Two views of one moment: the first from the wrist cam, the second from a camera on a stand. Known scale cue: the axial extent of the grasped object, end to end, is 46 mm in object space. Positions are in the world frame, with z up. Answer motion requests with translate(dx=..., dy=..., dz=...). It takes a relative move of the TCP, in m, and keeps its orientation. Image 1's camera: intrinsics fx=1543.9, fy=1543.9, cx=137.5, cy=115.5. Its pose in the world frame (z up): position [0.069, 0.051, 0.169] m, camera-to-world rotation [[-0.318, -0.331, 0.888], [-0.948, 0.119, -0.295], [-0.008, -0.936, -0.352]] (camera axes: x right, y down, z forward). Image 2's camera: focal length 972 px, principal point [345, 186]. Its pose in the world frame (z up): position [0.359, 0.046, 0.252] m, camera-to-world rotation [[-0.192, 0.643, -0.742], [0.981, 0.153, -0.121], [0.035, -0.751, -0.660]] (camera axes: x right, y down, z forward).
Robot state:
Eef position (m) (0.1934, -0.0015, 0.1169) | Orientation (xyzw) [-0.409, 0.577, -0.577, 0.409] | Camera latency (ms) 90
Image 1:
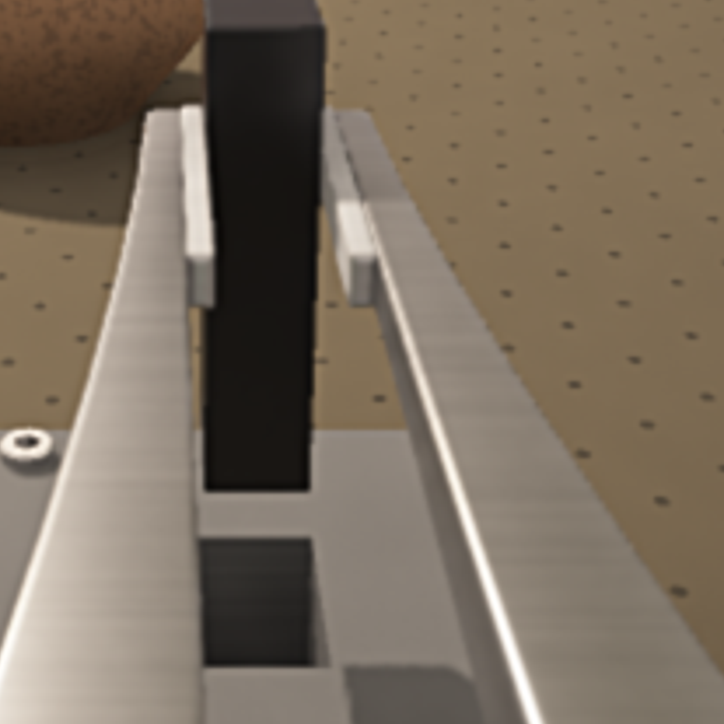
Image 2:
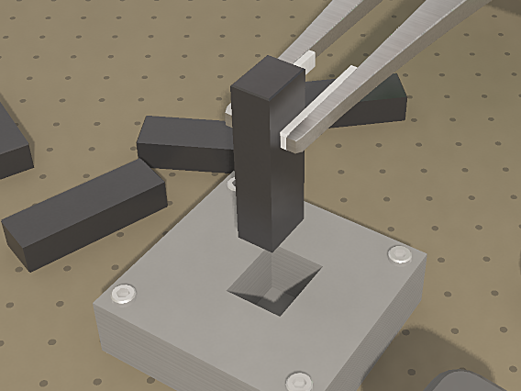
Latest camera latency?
90 ms
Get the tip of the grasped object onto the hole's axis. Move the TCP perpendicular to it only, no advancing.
translate(dx=0.0003, dy=0.0009, dz=0.0000)
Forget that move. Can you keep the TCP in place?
translate(dx=0.0000, dy=0.0000, dz=0.0000)
